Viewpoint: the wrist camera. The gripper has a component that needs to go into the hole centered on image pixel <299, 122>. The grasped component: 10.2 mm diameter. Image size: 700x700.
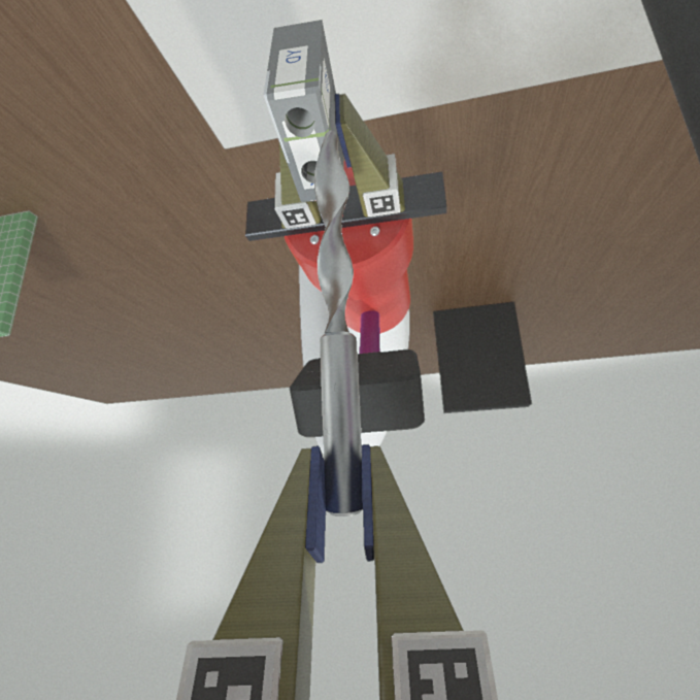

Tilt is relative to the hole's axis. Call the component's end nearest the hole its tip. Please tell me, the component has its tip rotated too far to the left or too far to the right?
Too far to the left.

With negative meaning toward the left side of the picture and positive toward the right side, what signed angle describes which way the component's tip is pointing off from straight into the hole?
-5°

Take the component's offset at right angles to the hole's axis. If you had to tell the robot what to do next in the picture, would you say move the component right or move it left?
I'd say move it left.

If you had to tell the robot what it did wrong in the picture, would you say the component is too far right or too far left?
I'd say it's too far right.

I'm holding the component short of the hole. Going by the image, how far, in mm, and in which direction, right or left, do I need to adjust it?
9.9 mm, left

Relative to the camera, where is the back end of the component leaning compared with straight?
Away from the camera

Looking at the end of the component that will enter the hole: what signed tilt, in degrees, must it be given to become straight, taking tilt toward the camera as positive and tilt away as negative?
-18°

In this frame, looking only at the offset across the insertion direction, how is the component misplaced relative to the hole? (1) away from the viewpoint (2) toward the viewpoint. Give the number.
2

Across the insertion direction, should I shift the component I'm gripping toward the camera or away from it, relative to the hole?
I should shift it away from the camera.

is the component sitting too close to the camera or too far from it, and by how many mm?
too close to the camera, 13.2 mm
